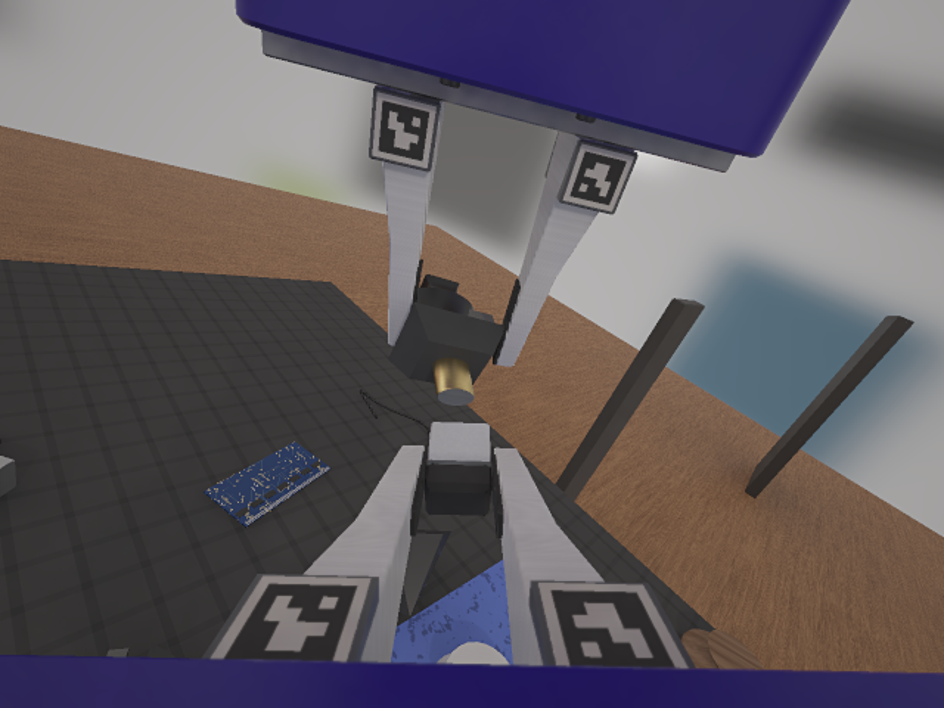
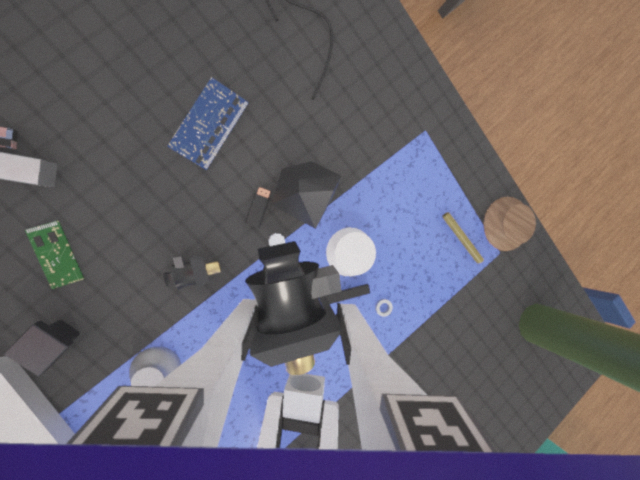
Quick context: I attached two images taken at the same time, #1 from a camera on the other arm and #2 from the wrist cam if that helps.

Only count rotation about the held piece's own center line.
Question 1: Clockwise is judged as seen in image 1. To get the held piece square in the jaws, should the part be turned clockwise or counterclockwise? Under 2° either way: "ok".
Counterclockwise
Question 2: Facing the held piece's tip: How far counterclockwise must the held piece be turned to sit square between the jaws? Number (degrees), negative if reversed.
+13
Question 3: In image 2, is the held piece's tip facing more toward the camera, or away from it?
Away
